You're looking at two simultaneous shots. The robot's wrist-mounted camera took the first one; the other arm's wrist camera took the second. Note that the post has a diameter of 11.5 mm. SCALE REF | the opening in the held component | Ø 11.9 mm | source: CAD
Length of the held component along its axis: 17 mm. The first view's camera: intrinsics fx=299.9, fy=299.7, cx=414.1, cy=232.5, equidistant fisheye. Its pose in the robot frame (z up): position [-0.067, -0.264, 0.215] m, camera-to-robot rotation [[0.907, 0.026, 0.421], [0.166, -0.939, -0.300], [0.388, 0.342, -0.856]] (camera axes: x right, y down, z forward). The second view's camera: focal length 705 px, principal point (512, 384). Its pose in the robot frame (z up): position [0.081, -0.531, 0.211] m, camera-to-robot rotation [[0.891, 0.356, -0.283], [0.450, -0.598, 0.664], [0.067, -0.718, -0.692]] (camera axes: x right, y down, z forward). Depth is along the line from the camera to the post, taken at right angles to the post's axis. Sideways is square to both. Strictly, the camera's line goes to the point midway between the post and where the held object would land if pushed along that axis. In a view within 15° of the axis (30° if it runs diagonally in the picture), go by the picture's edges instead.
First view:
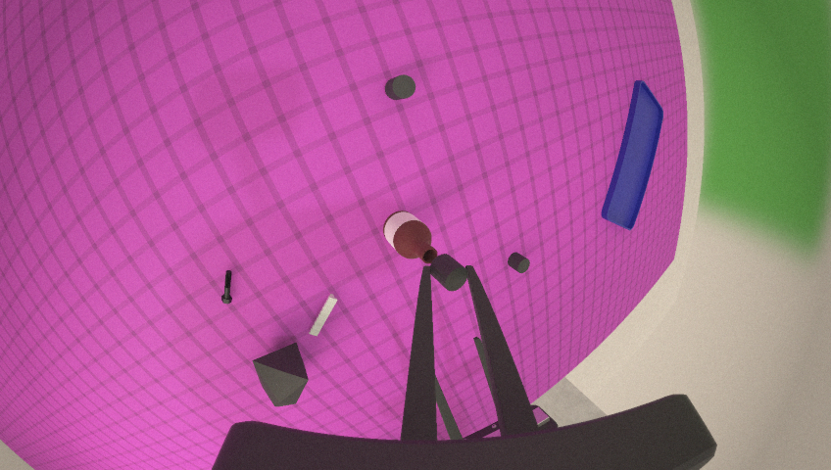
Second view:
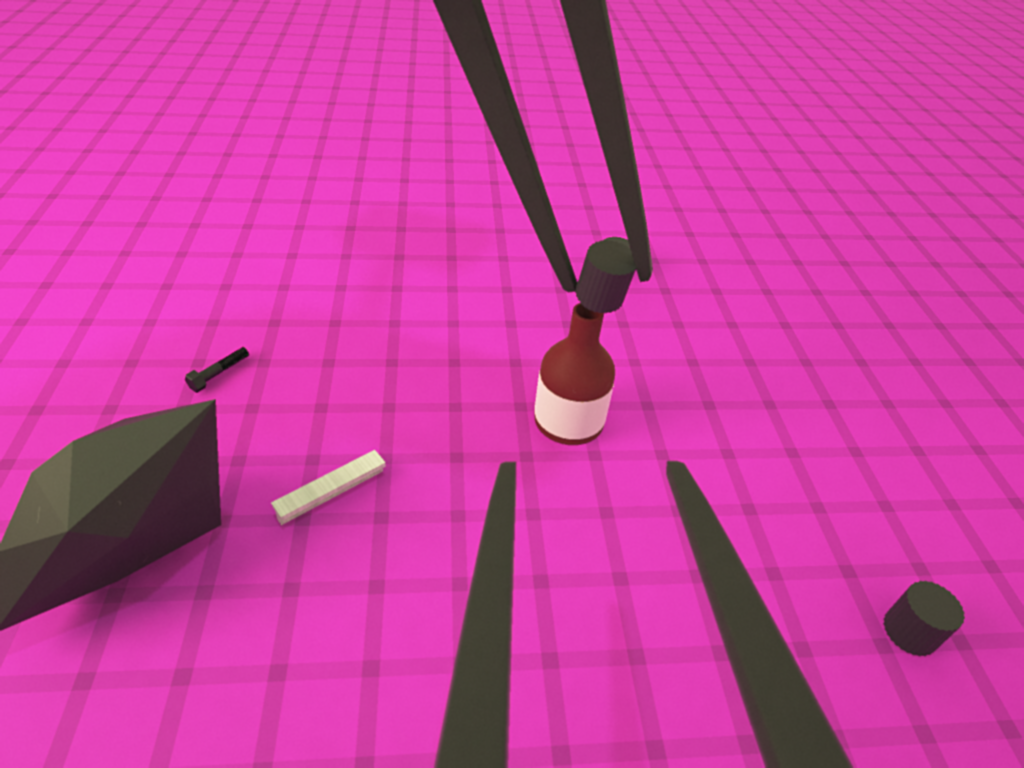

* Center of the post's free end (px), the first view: (430, 256)
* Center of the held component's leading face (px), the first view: (440, 265)
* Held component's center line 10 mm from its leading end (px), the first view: (449, 273)
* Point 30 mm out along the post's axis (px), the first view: (452, 277)
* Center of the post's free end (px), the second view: (588, 311)
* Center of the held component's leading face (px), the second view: (599, 295)
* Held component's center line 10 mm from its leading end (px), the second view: (606, 274)
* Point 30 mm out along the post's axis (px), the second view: (601, 239)
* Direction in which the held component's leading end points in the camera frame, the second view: [-0.15, 0.63, 0.77]
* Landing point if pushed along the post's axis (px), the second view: (595, 317)
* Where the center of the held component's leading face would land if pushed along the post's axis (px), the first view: (434, 259)

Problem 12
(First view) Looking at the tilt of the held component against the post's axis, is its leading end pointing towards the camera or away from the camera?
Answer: Towards

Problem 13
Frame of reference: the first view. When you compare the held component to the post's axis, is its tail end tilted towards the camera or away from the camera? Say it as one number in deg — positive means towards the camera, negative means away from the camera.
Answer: -8

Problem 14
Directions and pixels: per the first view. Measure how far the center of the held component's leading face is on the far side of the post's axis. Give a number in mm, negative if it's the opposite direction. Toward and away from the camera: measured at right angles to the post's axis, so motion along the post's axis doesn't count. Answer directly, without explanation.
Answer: 4

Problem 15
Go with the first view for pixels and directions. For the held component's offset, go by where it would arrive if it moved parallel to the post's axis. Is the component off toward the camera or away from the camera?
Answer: away from the camera

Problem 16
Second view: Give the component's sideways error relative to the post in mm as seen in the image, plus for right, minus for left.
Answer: +3 mm

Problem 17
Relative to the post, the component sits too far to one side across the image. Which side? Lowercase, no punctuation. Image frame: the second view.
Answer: right

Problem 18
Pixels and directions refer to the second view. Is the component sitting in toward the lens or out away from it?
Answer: in

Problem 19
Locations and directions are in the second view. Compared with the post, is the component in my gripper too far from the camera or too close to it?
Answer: It's too close to the camera.
